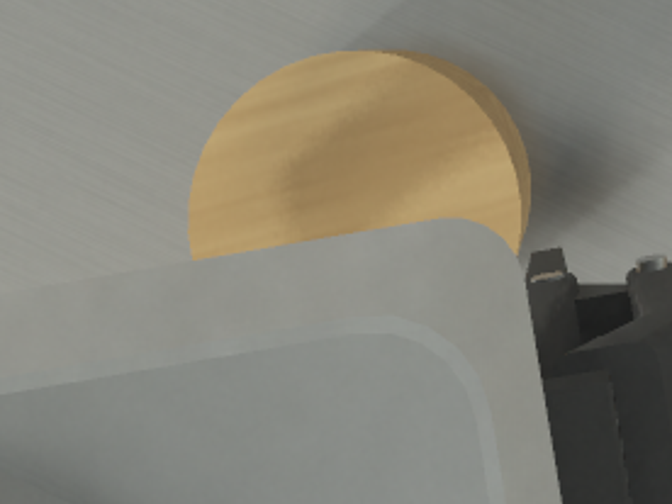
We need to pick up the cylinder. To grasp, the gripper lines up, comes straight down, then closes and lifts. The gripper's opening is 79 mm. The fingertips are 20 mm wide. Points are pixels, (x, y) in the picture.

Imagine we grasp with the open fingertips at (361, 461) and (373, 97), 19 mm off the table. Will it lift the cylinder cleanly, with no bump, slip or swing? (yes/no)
no
